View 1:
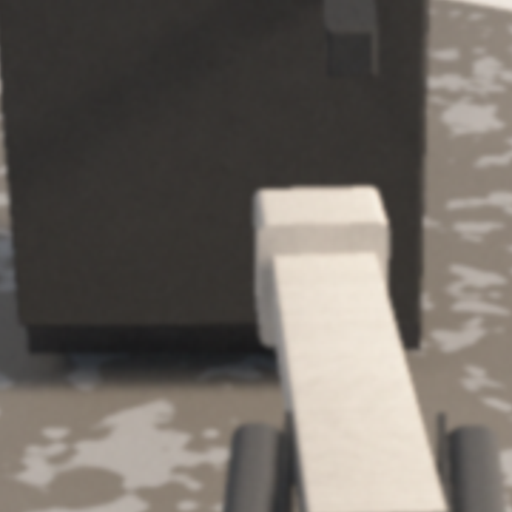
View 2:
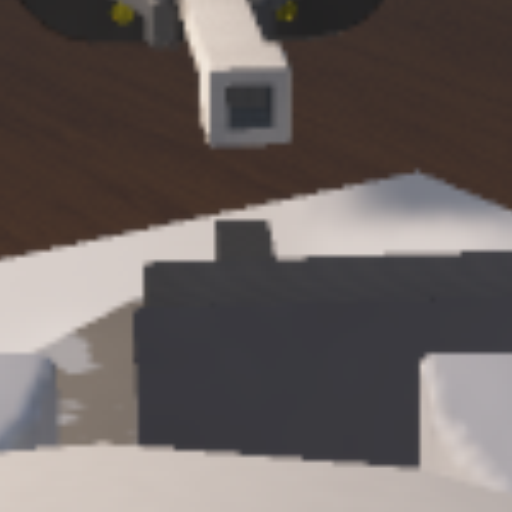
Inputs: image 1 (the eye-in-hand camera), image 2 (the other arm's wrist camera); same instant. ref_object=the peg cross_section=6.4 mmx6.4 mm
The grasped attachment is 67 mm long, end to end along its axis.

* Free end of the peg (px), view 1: (351, 52)
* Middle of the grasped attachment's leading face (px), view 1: (316, 247)
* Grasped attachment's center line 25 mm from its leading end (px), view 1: (334, 337)
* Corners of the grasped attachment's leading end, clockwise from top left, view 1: (254, 189), (377, 186), (376, 302), (256, 306)
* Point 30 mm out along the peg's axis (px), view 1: (357, 131)
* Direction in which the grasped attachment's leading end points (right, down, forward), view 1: [-0.08, -0.44, 0.90]
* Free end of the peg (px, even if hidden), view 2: (241, 244)
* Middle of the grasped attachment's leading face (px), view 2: (249, 107)
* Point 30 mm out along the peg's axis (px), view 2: (228, 170)
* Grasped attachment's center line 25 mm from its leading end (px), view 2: (230, 54)
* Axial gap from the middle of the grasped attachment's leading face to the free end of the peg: 63 mm
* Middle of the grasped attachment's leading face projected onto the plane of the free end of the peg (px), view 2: (281, 248)
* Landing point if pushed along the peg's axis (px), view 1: (313, 59)
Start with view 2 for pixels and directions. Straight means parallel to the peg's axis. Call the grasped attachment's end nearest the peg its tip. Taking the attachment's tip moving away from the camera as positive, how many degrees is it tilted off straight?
4°
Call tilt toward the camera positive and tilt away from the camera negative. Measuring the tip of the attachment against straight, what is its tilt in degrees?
-4°
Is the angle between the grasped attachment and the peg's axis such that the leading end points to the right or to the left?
Right
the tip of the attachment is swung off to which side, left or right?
right
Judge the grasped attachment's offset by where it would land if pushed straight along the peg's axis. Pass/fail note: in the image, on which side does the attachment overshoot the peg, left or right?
Right
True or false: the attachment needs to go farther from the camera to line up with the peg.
False
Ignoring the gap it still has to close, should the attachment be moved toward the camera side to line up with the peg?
Yes
